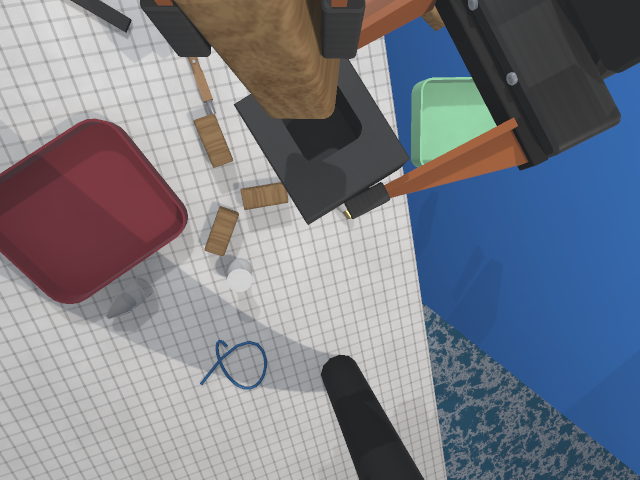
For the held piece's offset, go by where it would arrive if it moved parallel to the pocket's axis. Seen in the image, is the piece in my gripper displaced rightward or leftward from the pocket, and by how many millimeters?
Leftward, 5.9 mm
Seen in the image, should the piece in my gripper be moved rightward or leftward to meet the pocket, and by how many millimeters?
Rightward, 5.9 mm
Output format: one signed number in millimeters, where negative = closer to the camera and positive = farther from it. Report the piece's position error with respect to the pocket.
3.4
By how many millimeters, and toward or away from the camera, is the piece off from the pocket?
3.4 mm away from the camera.
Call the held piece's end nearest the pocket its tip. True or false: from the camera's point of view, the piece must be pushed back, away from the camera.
False
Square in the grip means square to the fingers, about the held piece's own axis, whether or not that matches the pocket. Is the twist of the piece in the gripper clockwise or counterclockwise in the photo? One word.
clockwise
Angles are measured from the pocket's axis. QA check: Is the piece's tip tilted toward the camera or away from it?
The tip is tilted 5° toward the camera.
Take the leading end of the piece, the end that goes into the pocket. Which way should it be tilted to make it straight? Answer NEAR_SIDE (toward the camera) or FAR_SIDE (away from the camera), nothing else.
FAR_SIDE
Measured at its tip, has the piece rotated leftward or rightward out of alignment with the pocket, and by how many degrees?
Rightward, 12°
